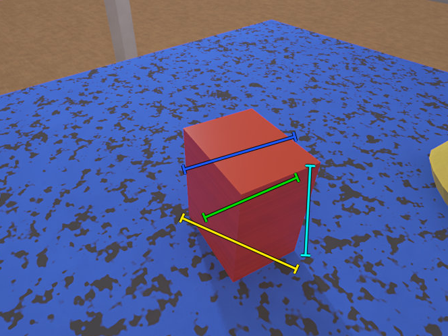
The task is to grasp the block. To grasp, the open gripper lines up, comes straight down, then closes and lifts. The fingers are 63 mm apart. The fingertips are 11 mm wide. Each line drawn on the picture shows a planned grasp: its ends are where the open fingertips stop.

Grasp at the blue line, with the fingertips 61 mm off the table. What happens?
It's held firmly, and lifts cleanly.
